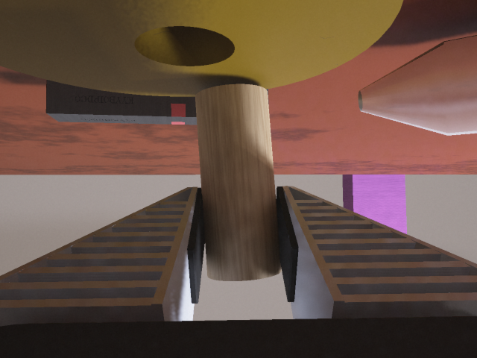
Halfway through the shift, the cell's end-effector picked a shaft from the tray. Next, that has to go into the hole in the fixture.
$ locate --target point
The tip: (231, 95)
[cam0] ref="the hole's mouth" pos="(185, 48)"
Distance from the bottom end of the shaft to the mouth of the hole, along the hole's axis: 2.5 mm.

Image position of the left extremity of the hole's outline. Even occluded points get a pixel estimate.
(135, 48)
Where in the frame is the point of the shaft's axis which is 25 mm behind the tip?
(237, 182)
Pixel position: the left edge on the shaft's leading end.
(195, 97)
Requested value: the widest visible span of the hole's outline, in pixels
100
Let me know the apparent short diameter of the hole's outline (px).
40
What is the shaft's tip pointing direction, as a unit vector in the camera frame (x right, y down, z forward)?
[-0.07, -1.00, 0.05]
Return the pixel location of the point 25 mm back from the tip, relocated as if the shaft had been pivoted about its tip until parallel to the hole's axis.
(232, 182)
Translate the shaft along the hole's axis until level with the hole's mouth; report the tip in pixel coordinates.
(231, 86)
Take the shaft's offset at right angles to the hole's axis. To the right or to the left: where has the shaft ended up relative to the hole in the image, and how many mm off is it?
To the right, 11.0 mm
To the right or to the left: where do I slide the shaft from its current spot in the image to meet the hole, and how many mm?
To the left, 11.0 mm
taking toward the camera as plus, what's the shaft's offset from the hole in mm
-26.7 mm
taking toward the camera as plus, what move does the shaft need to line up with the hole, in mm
+26.7 mm
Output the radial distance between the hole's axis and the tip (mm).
28.9
